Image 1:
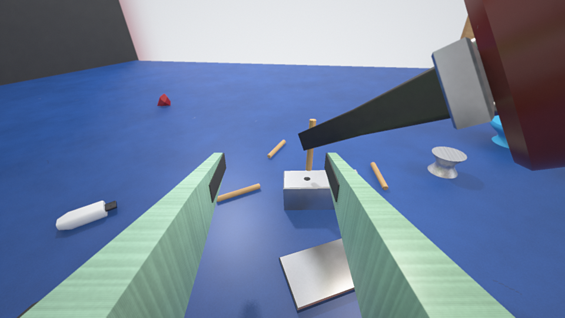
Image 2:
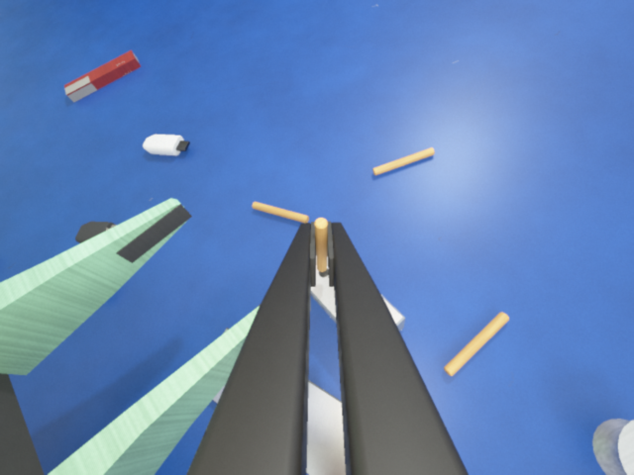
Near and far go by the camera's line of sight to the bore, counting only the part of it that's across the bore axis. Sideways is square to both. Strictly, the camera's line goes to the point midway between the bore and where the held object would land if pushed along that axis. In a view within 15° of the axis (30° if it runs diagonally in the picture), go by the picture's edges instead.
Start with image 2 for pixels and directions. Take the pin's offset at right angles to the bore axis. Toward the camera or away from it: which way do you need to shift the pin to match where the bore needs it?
Away
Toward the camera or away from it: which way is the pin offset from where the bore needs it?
Toward
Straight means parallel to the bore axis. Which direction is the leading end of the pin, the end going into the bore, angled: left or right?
left
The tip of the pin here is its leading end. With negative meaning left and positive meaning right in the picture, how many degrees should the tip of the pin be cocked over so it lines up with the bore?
10.4°
